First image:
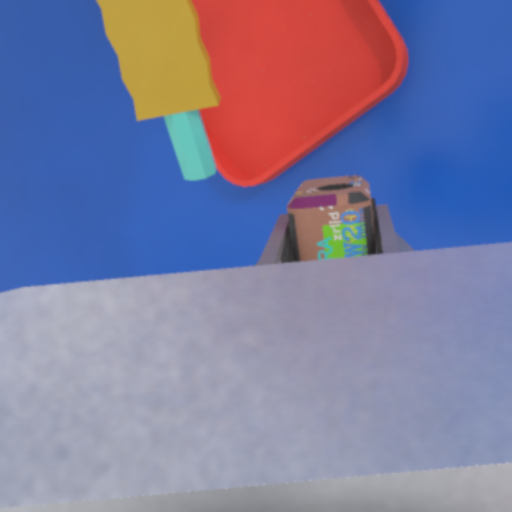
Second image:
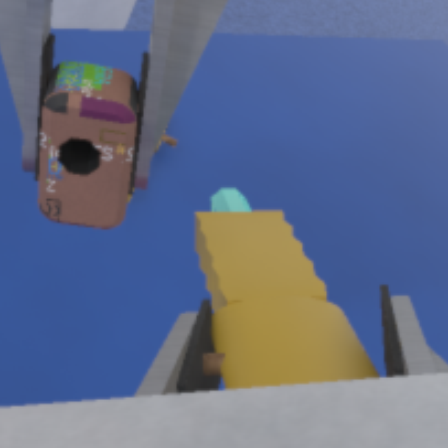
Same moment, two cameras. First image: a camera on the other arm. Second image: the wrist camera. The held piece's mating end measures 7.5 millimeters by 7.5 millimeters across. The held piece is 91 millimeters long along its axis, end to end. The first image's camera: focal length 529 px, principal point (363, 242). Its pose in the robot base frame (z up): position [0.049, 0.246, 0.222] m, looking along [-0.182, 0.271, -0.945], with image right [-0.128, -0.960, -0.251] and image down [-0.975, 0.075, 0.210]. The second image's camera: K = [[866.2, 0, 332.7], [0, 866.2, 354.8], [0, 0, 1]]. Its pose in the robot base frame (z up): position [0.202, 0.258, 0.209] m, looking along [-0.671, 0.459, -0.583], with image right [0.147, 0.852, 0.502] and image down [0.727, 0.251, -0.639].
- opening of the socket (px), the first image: (335, 187)
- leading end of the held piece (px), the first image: (201, 174)
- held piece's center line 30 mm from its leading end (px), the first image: (160, 44)
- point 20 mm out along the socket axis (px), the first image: (326, 100)
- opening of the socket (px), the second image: (79, 156)
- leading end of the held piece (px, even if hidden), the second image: (227, 204)
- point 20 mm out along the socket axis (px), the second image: (71, 207)
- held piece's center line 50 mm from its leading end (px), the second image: (269, 302)
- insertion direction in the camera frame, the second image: [-0.13, -0.66, 0.74]
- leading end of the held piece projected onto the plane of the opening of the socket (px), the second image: (226, 190)
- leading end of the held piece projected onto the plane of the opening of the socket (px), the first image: (205, 197)

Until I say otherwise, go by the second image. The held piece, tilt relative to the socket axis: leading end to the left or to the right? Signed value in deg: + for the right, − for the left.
-5

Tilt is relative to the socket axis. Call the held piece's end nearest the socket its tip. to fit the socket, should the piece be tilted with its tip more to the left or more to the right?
right

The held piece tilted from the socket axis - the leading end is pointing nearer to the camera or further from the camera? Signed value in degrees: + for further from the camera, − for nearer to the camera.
13

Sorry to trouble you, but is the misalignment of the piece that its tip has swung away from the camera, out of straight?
Yes

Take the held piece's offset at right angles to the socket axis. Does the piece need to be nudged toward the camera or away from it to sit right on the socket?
Toward it

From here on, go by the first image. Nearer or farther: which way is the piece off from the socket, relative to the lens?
Farther

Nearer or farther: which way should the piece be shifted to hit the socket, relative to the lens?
Nearer
